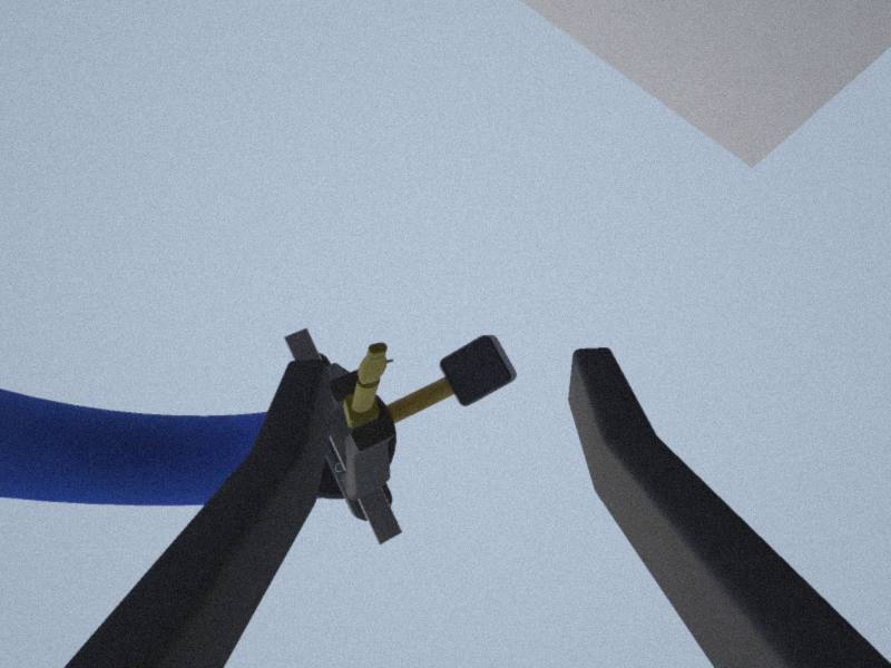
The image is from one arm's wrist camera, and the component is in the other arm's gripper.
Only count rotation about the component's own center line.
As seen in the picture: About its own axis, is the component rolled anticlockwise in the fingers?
No
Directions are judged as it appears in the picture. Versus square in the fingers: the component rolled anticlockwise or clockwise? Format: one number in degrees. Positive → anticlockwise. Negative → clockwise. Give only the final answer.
-12
